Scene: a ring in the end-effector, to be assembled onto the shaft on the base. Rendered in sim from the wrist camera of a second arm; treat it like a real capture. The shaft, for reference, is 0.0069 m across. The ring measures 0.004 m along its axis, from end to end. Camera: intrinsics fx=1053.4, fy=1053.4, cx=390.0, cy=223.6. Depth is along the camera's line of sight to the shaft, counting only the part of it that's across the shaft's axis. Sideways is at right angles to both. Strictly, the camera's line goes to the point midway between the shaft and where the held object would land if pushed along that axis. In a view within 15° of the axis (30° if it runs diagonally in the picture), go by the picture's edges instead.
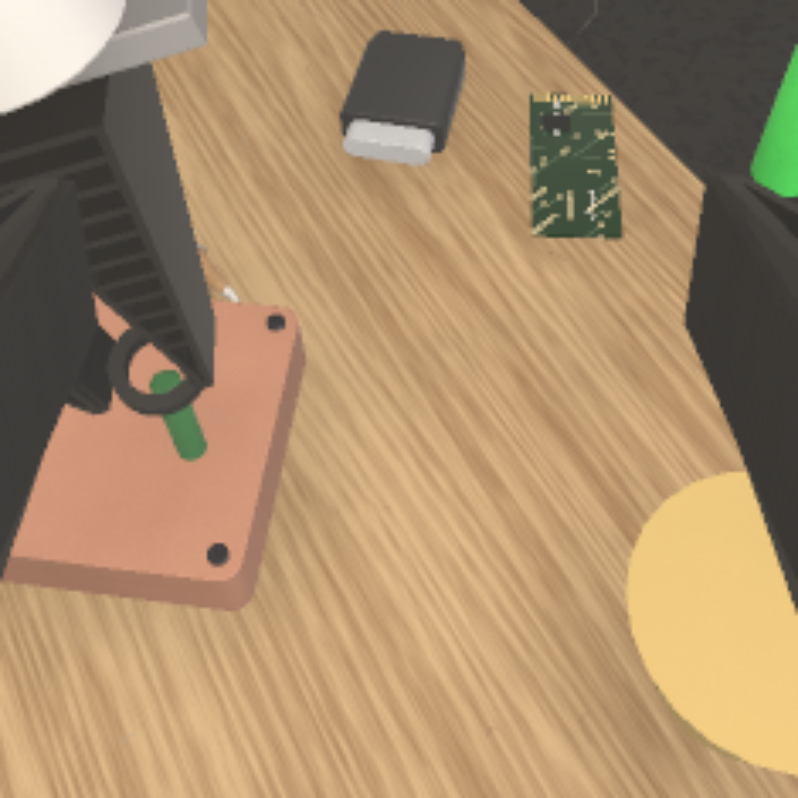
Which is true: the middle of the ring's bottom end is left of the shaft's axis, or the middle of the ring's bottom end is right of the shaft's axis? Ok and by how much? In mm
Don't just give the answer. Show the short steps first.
Lower end at (161, 370), shaft at (164, 380)
Gap along the axis ≈ 3.7 mm
Pushed straight on, it lands at (165, 379)
Its miss has a component of 0.7 px right
Scale that way ≈ 4.89 px/mm
Offset = 0.7 / 4.89 = 0.1 mm
So: right, 0.1 mm
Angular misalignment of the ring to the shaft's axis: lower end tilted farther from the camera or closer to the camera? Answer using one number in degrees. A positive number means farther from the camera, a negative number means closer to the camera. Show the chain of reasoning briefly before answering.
Lower end at (161, 370)
10 mm back along its center line: (151, 353)
If it were straight, that would be at (150, 344)
The difference has a component of 8.2 px closer to the camera
At about 4.05 px/mm, that's 8.2 / 4.05 = 2.0 mm
Its top leans asin(2.0 / 10) = 12° that way, so its lower end points farther from the camera
So: +12
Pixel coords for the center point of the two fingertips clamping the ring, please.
(155, 365)
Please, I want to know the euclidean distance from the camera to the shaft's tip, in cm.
23.0 cm
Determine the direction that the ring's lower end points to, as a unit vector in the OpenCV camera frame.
[0.00, 0.46, 0.89]
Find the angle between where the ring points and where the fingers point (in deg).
20°
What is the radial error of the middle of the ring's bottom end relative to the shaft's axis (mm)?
0.4 mm
